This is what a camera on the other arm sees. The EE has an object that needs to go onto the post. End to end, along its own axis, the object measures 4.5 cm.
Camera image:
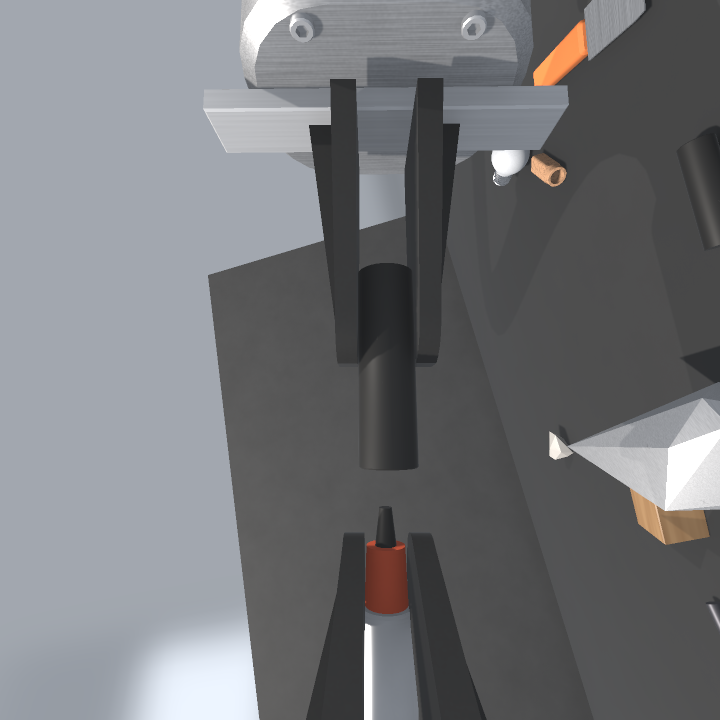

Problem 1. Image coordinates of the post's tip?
(385, 507)

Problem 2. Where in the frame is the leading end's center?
(388, 467)

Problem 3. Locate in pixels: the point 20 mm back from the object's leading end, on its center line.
(386, 377)

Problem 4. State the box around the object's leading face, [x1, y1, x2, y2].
[359, 464, 418, 470]

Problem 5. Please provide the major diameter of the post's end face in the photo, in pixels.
13

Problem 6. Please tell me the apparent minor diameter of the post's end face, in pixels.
3

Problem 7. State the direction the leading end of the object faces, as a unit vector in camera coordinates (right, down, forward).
[0.01, 0.99, -0.17]

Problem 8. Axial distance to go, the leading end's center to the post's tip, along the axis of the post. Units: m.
0.0105 m

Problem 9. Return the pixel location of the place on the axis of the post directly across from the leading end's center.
(385, 463)

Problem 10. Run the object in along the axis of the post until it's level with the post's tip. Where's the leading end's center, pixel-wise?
(389, 517)

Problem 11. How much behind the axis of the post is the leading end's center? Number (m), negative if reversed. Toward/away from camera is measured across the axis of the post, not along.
-0.0109

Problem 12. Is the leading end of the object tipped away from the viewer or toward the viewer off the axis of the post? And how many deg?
0°

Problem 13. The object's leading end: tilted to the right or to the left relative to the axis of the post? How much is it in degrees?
0°
